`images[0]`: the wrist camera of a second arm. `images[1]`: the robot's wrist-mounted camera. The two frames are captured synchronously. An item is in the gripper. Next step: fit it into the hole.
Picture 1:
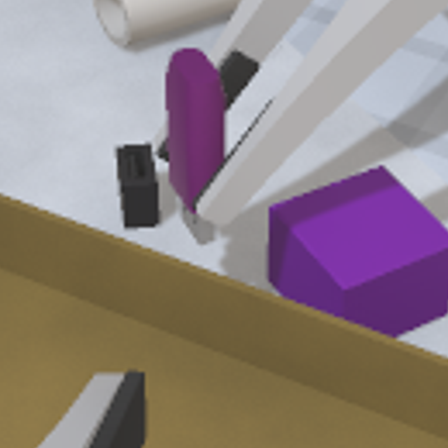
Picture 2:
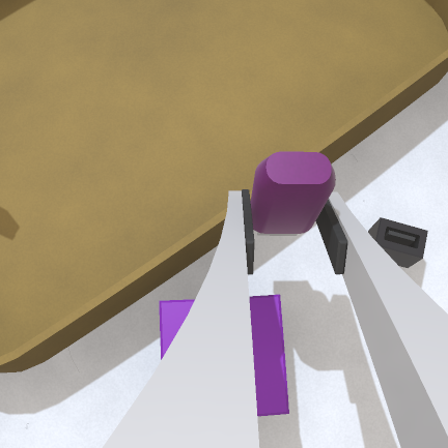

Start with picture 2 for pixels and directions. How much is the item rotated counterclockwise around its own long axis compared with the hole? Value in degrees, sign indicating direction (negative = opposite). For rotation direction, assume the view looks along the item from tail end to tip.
+16.5
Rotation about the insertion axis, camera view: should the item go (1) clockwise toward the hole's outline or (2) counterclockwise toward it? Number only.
1
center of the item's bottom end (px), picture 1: (198, 229)
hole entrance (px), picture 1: (136, 163)
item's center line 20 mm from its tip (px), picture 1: (197, 167)
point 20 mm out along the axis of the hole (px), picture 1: (132, 104)
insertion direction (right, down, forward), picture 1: [-0.07, 0.72, 0.69]
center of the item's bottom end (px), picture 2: (277, 228)
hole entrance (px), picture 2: (402, 237)
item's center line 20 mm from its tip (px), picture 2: (284, 208)
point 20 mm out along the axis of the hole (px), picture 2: (422, 220)
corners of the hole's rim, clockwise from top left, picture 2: (386, 226), (420, 235), (417, 248), (383, 239)
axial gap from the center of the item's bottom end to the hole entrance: 11 mm
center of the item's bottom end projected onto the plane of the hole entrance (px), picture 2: (274, 237)
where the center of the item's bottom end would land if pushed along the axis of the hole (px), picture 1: (198, 259)
